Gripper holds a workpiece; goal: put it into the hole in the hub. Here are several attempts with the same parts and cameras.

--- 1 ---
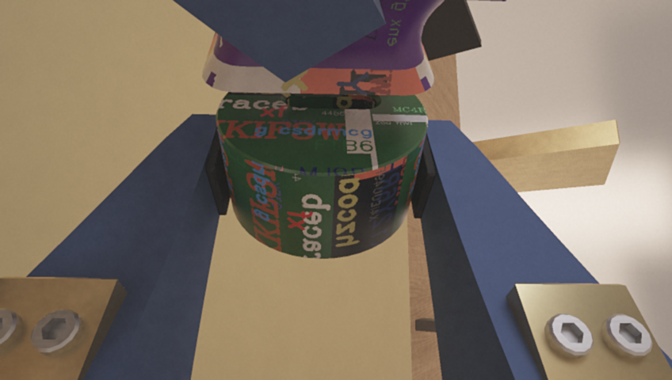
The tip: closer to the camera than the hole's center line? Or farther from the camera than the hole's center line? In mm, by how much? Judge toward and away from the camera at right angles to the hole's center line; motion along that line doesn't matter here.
closer, 1.0 mm
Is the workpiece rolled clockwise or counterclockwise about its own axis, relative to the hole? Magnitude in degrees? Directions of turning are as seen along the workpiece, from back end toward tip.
counterclockwise, 2 deg
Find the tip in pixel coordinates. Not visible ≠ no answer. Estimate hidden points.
(318, 91)
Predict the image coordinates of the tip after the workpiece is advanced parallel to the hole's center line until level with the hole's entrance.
(318, 100)

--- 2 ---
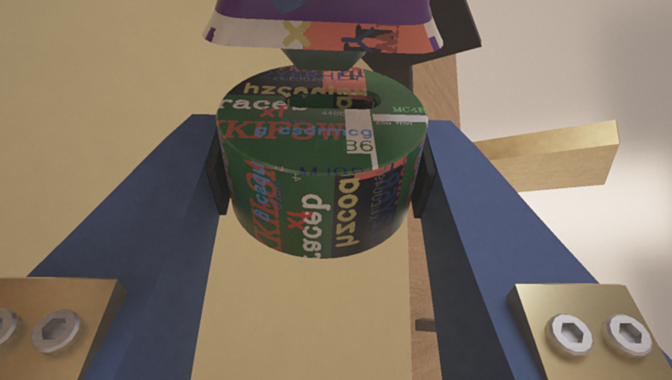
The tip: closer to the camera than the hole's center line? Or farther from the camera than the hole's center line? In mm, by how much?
closer, 0.1 mm
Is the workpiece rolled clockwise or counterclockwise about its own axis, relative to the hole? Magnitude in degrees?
0 deg
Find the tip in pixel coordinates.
(323, 66)
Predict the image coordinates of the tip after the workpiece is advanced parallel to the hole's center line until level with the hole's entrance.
(322, 98)
